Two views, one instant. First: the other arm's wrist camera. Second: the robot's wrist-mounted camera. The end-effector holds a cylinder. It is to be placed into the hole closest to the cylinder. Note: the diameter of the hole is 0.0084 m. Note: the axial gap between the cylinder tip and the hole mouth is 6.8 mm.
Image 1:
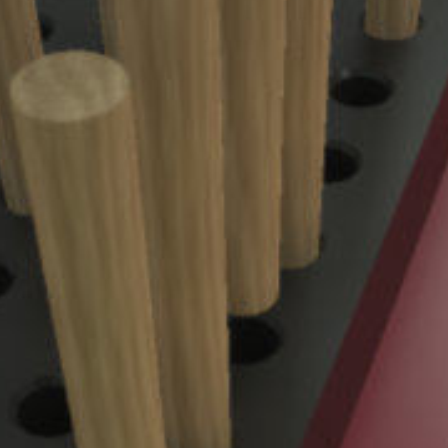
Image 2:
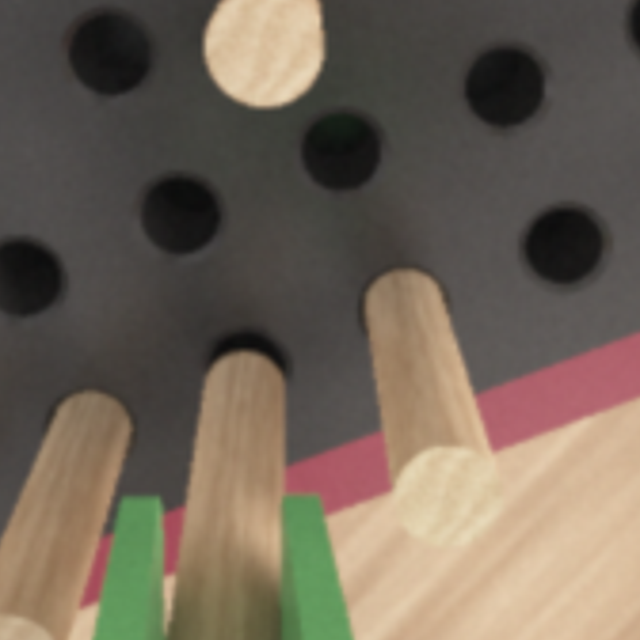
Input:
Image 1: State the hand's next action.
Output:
It's lined up and straight, so guide it straight in.
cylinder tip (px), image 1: (243, 291)
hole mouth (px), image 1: (244, 335)
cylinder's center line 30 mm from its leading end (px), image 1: (242, 44)
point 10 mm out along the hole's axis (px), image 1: (243, 269)
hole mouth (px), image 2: (246, 371)
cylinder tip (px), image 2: (244, 390)
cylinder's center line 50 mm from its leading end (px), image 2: (228, 595)
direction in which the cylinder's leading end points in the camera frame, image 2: [-0.03, -0.27, 0.96]
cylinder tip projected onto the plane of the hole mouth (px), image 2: (246, 371)
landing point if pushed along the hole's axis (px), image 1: (244, 335)
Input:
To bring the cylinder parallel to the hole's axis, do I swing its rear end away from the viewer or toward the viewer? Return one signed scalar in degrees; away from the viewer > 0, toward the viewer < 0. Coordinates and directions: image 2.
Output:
0
